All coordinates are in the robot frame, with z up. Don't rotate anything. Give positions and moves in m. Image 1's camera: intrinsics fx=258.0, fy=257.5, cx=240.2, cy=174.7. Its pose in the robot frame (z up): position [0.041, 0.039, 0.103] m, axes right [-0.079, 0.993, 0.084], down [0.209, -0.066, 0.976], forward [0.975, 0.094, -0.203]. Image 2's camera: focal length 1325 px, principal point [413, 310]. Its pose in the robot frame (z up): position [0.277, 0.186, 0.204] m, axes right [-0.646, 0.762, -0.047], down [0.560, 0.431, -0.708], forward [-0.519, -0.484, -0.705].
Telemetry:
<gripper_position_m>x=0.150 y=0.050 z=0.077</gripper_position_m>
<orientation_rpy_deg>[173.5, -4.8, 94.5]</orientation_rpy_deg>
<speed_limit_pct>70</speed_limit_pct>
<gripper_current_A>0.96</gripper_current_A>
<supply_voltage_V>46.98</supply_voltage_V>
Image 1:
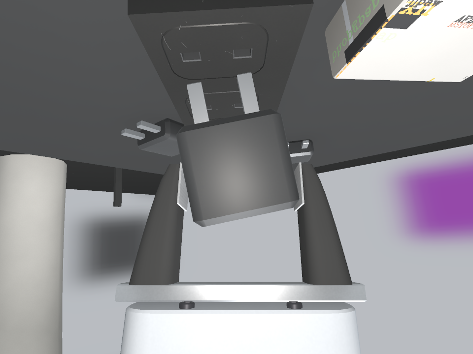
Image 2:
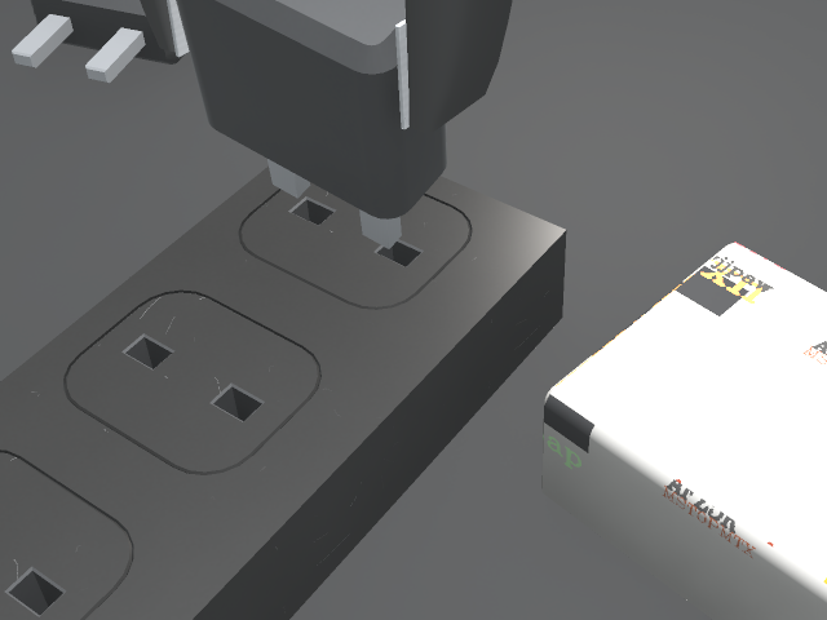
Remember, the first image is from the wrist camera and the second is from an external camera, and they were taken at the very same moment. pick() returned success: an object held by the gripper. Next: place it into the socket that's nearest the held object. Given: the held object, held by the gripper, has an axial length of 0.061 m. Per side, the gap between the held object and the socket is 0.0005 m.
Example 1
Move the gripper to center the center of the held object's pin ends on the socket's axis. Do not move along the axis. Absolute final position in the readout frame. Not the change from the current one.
x=0.145 y=0.050 z=0.077
